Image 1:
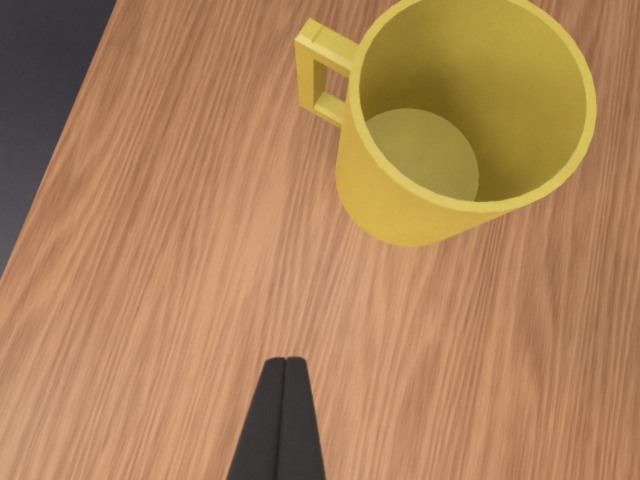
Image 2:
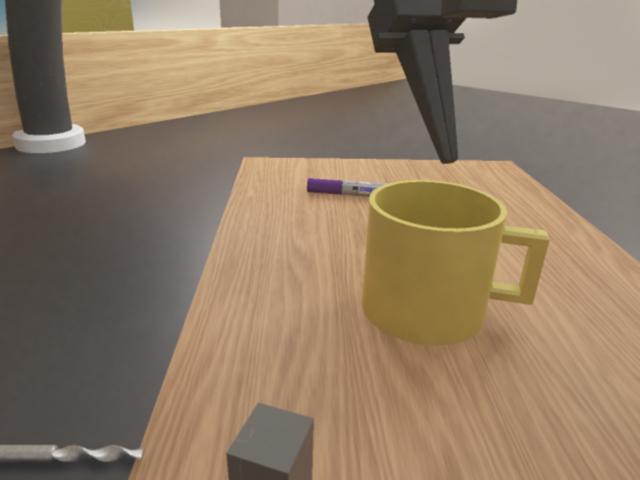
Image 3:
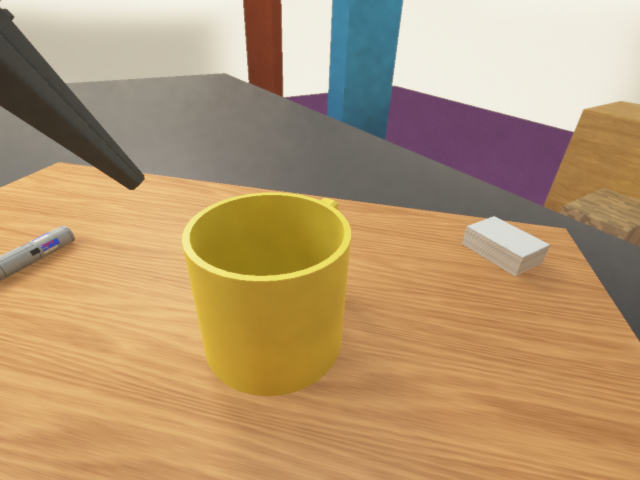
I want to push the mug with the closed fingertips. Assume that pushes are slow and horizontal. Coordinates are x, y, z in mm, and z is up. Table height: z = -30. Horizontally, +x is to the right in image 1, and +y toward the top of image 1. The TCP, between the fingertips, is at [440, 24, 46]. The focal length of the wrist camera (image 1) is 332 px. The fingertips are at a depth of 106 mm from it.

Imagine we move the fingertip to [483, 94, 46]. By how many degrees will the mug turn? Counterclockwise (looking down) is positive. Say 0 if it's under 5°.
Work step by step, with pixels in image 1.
The push goes from [286, 364] to [411, 158].
In image 1, it goes mostly up.
The center of mass is at [417, 144]. Projected to the push's height, it's at [451, 93].
The push's line passes through the center of mass.
Pushing up, through the center of mass, slides it with almost no turn.
Answer: 0
